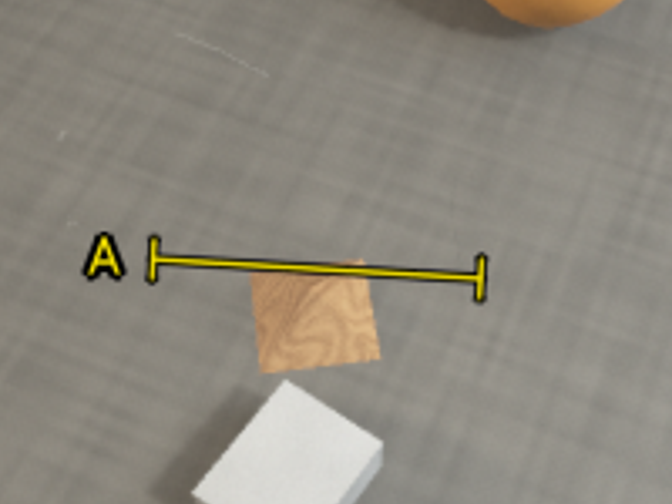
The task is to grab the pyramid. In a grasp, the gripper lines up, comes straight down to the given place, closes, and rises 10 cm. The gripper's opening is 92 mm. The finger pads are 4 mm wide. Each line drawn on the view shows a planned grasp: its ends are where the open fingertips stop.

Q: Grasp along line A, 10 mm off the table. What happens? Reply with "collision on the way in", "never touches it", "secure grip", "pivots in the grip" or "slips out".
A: never touches it
